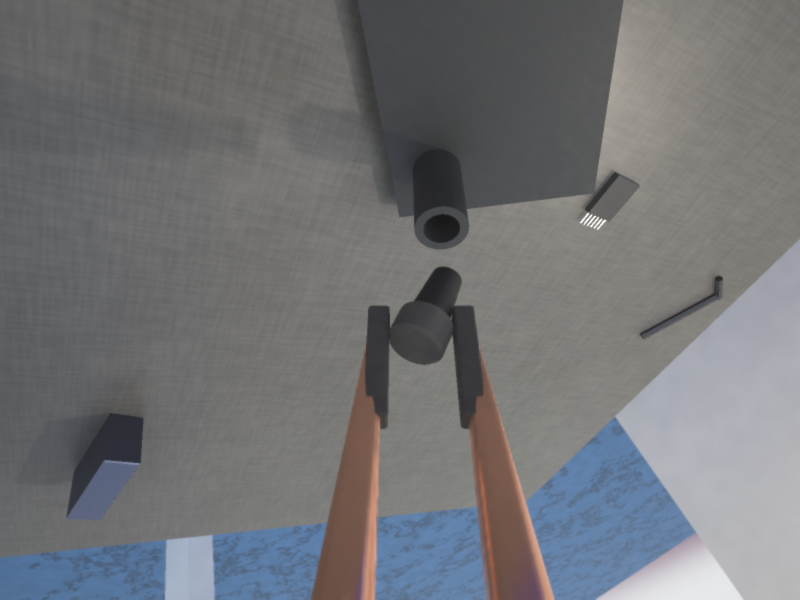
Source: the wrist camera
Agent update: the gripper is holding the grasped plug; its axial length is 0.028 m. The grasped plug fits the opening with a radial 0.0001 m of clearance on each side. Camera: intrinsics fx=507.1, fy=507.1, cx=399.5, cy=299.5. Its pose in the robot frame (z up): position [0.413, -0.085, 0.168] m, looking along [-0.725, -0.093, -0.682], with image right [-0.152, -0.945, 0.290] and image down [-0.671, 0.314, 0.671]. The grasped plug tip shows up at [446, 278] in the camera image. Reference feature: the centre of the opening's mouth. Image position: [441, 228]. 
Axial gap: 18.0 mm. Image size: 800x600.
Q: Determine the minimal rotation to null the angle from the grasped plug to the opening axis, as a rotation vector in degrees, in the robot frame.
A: [21, -4, 1]

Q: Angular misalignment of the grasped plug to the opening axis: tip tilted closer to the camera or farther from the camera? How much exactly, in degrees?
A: farther, 3.5 deg

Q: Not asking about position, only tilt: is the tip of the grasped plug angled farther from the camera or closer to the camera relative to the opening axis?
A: farther

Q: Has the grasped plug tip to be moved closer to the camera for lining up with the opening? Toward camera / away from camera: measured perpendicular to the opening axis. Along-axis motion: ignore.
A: yes

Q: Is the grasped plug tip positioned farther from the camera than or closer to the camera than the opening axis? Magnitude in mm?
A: farther, 4.8 mm

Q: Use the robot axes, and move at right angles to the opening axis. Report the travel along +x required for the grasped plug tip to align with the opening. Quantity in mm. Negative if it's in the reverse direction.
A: 4.8

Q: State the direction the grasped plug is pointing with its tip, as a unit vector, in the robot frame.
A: [-0.06, -0.62, -0.78]

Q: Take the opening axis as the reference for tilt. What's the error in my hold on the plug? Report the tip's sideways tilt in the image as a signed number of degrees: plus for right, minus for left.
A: 21.5°

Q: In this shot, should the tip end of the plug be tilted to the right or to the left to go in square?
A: It should be tilted to the left.

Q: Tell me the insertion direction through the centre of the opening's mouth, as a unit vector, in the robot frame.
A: [0.00, -0.29, -0.96]

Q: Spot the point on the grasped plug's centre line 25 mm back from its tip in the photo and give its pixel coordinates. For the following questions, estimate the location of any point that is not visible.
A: [418, 338]

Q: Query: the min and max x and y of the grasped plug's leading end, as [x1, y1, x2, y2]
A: [432, 266, 462, 290]

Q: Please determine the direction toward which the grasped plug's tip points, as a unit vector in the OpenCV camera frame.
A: [0.37, -0.68, 0.64]

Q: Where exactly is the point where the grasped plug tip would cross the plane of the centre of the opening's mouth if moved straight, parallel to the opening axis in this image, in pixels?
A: [443, 240]

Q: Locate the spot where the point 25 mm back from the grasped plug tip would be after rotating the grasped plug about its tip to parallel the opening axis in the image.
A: [452, 343]
